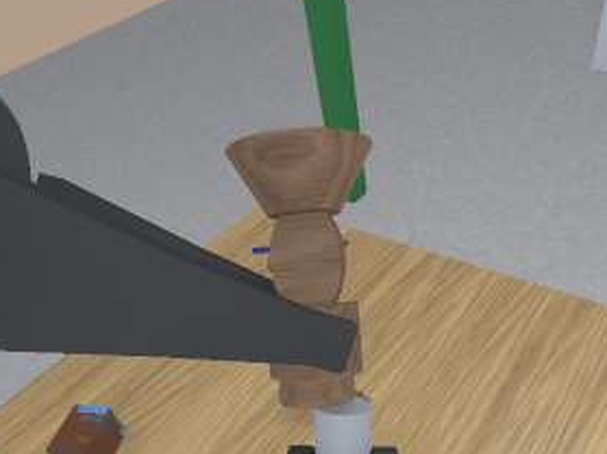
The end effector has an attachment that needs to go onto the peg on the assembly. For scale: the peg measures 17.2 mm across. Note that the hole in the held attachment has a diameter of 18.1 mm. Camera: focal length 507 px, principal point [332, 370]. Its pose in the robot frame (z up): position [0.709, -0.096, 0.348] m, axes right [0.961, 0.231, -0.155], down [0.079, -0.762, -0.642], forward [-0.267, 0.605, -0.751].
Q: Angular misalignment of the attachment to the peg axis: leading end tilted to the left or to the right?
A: right

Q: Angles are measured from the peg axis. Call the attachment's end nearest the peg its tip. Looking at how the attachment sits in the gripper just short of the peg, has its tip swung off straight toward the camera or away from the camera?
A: Its tip has swung 7° toward the camera.

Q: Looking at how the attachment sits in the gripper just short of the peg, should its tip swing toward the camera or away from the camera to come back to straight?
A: Its tip should swing 7° away from the camera.

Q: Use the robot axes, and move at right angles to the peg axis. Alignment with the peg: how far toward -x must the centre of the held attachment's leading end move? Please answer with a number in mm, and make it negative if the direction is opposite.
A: -7

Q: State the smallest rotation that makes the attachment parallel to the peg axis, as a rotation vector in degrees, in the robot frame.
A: [5, 5, -3]

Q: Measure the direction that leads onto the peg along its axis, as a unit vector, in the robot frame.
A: [0.00, -0.56, -0.83]

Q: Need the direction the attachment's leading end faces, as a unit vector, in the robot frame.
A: [0.10, -0.63, -0.77]

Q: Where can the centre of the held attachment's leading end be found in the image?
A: [318, 399]

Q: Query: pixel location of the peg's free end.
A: [343, 405]

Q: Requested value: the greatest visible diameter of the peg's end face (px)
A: 57 px

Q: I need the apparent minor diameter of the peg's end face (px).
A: 20 px

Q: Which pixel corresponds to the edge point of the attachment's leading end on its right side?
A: [355, 397]

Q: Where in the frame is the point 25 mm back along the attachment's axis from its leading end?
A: [312, 315]

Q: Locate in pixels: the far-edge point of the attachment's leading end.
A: [319, 392]

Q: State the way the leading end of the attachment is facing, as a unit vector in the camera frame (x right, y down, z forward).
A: [0.07, 0.98, 0.17]

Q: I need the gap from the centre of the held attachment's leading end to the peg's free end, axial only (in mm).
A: 2 mm

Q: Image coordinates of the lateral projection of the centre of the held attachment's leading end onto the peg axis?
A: [343, 399]

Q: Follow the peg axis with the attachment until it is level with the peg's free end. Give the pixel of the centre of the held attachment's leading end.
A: [318, 405]
